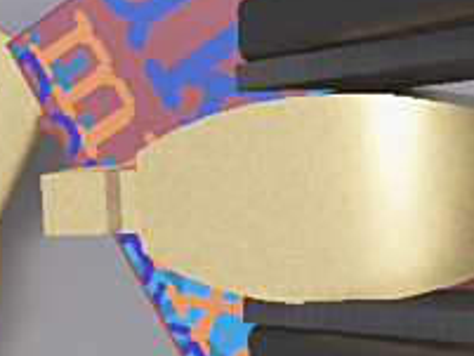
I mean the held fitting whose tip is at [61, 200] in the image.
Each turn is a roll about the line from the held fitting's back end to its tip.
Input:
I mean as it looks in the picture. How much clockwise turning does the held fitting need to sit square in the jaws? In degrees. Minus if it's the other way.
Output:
4
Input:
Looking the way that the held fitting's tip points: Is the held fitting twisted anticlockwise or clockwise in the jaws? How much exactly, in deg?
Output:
4° anticlockwise
